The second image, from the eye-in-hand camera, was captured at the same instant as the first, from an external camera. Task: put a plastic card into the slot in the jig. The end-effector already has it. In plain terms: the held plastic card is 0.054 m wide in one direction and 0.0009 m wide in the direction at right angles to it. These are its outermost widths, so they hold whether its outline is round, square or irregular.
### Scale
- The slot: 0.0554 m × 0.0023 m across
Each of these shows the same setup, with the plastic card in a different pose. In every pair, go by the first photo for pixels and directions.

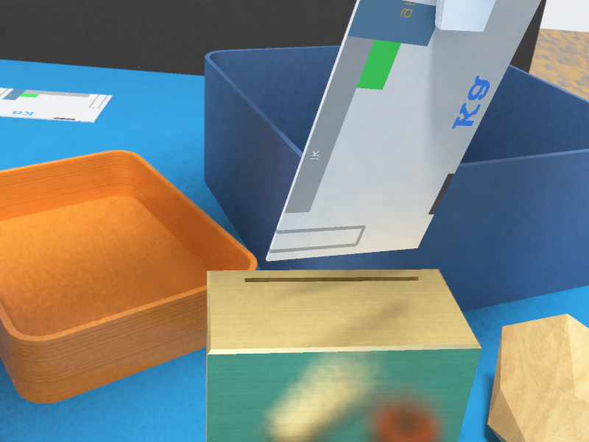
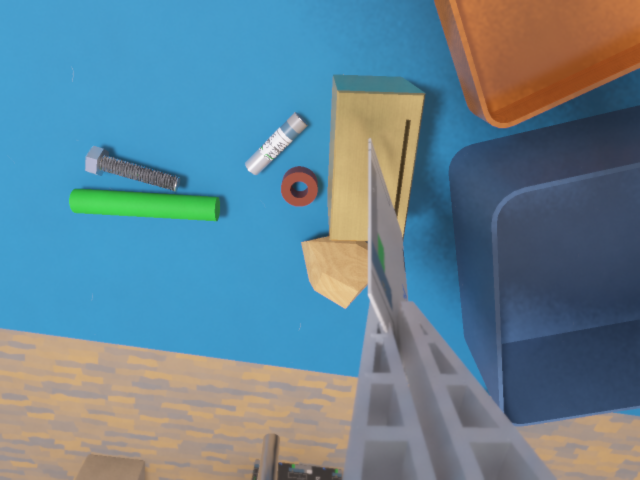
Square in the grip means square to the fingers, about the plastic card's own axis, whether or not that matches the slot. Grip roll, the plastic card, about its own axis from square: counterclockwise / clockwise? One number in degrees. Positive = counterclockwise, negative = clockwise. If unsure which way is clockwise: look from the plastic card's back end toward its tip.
23
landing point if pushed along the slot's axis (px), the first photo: (341, 296)
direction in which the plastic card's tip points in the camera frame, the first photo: [-0.29, 0.80, 0.52]

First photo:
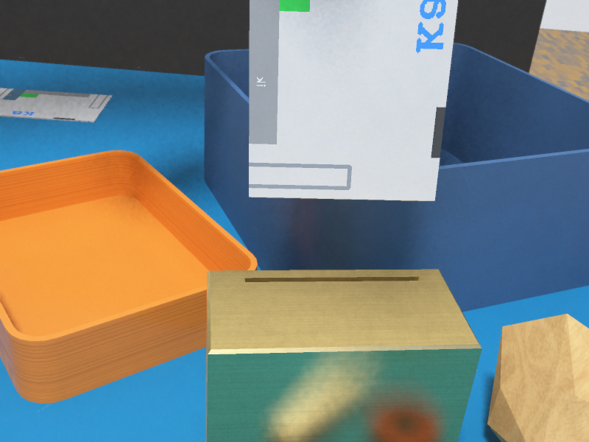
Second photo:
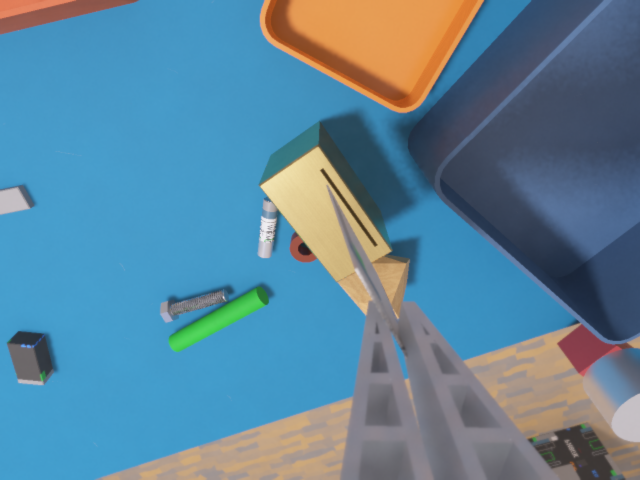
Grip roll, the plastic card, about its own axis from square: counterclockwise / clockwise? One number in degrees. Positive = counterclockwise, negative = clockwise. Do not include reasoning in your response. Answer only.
30
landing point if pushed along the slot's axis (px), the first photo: (332, 279)
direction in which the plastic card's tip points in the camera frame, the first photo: [-0.03, 0.92, 0.38]

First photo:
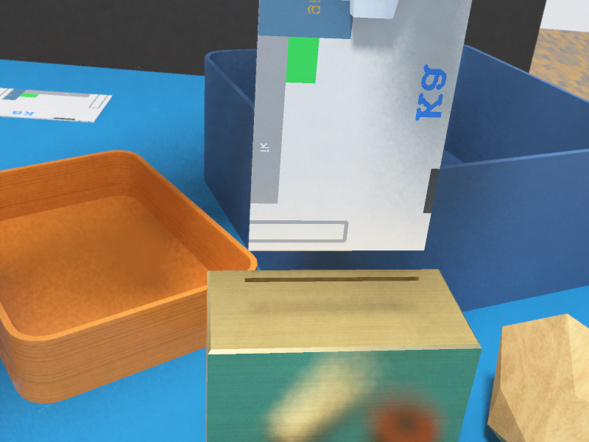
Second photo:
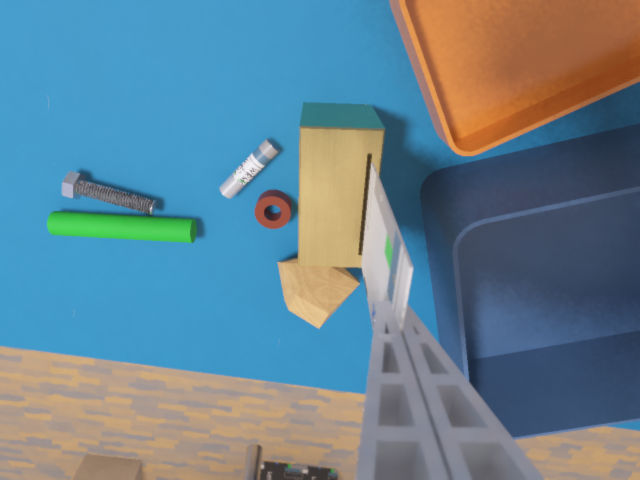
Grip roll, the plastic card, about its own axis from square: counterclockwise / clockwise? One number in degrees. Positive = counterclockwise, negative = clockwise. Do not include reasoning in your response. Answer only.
0
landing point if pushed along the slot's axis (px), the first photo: (334, 279)
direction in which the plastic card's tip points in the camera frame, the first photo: [-0.07, 0.87, 0.49]

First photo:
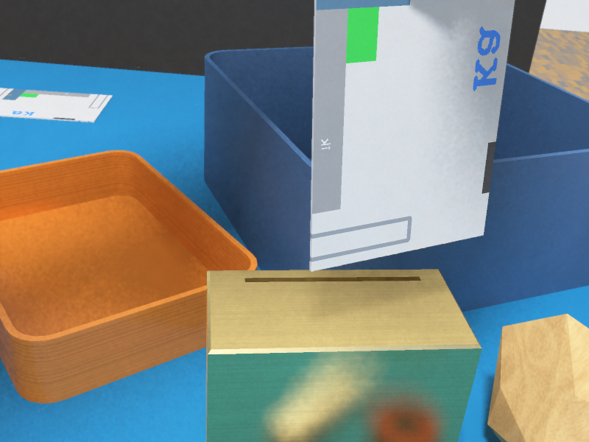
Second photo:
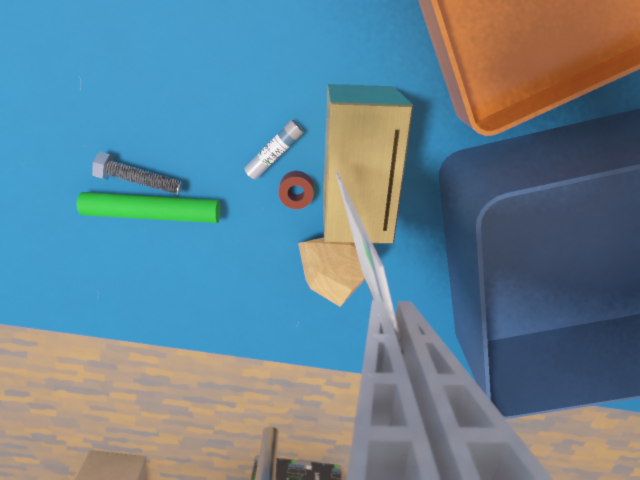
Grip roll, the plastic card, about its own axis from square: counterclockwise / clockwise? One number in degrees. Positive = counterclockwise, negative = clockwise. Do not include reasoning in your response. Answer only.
17
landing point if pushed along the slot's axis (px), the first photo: (389, 321)
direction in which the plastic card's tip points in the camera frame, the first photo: [-0.01, 0.91, 0.41]
